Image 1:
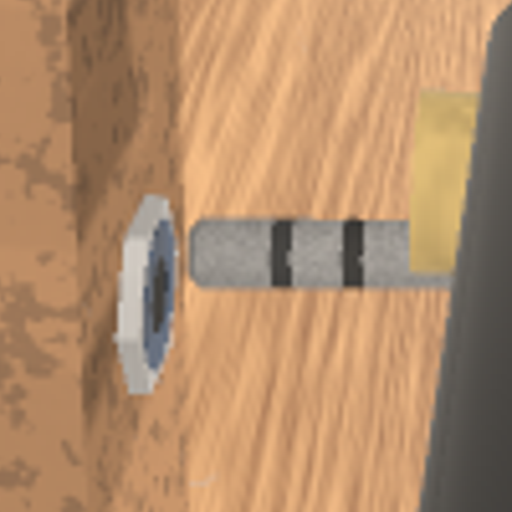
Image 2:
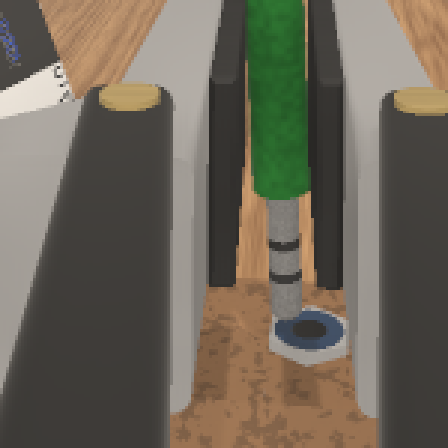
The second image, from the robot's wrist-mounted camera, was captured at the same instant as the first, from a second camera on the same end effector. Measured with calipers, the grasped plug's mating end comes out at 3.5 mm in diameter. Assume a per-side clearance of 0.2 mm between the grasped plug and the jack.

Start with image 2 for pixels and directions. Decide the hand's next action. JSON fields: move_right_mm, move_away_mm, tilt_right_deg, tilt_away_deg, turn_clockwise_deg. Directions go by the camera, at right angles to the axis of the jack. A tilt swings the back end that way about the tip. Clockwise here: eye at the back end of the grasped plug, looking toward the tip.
{"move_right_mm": 2.5, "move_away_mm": 0.0, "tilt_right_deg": 3, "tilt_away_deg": 0, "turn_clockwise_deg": 0}
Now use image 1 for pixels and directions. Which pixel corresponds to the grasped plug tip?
(190, 252)
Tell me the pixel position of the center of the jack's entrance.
(159, 294)
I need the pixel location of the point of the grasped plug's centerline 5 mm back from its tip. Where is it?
(291, 253)
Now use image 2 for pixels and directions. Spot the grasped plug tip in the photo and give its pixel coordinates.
(286, 314)
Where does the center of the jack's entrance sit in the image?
(309, 329)
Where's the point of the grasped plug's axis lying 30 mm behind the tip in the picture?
(275, 41)
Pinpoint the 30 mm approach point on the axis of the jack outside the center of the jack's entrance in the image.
(311, 56)
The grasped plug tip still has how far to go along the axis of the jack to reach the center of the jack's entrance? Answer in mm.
2 mm
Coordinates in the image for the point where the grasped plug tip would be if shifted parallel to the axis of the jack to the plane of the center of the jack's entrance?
(286, 329)
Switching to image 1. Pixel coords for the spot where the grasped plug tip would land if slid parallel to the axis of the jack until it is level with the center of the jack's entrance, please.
(157, 251)
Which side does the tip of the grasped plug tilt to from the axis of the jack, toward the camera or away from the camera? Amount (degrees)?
away, 1°
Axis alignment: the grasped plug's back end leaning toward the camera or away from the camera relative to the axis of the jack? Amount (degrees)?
toward, 1°
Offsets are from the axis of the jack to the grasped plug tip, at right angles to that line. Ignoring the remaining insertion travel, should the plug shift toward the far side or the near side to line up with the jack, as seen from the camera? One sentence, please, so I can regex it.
It should shift toward the far side.
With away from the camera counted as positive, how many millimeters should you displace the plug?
1 mm
